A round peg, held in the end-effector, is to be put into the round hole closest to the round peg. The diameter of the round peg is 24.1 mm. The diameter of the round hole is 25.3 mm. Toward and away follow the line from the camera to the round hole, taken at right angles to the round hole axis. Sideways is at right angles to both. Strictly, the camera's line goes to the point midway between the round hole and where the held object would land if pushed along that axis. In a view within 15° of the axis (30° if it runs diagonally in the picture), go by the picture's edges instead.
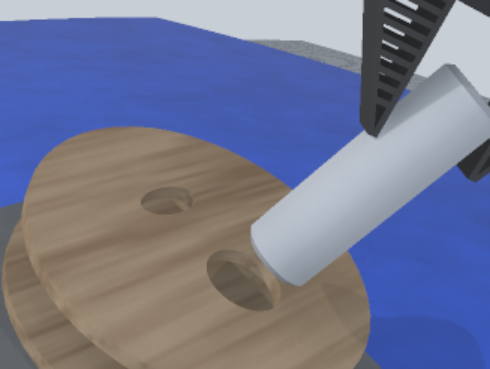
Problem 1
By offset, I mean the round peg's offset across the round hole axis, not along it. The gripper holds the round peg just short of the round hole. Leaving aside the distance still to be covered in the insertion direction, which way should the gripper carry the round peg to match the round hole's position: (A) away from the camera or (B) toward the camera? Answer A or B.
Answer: B

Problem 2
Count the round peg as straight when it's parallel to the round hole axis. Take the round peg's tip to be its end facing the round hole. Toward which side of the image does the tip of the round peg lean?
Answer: Left

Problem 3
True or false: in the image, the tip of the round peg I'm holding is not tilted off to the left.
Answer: False

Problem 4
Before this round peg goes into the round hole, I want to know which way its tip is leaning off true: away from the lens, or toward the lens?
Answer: Toward the lens

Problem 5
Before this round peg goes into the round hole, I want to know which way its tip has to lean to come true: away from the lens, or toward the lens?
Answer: Away from the lens

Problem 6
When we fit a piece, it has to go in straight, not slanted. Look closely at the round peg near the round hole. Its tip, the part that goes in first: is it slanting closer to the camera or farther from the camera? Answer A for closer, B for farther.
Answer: A

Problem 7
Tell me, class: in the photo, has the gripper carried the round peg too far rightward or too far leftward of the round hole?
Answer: It has carried it too far rightward.
